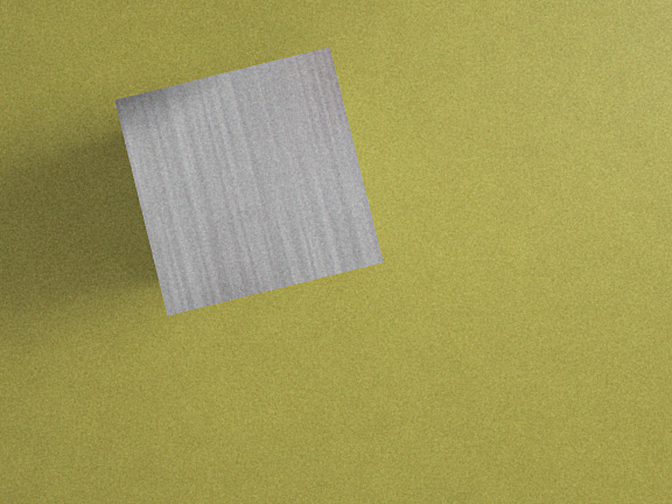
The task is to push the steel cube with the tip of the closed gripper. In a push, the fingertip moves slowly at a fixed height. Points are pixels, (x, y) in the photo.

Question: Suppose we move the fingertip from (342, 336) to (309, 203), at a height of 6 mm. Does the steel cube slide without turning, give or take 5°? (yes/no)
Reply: no
